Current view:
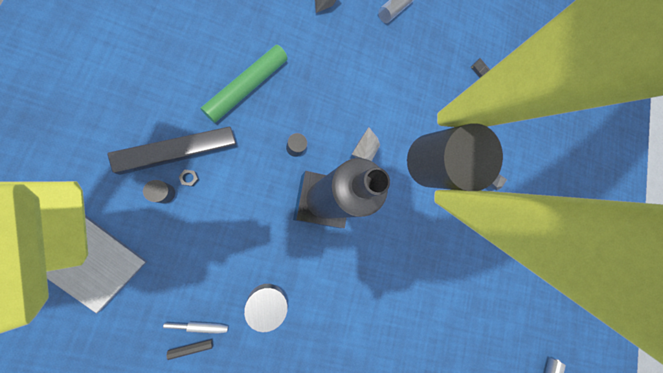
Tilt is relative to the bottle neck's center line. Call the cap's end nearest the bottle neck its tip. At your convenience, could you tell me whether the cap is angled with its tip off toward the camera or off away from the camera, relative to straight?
Away
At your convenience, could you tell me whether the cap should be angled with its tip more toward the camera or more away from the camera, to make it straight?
Toward
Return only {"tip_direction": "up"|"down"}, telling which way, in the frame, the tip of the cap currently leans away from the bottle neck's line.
{"tip_direction": "up"}
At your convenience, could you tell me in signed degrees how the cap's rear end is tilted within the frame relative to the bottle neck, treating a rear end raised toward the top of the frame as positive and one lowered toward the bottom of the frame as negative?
-9.1°
